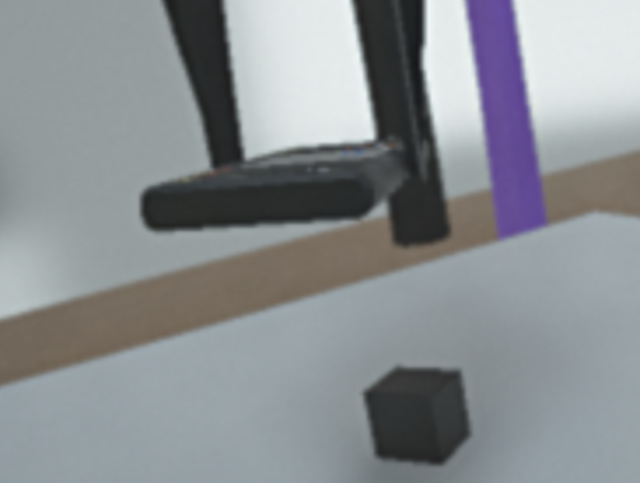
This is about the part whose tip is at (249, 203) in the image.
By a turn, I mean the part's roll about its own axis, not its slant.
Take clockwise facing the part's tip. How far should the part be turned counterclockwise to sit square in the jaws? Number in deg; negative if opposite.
4.6
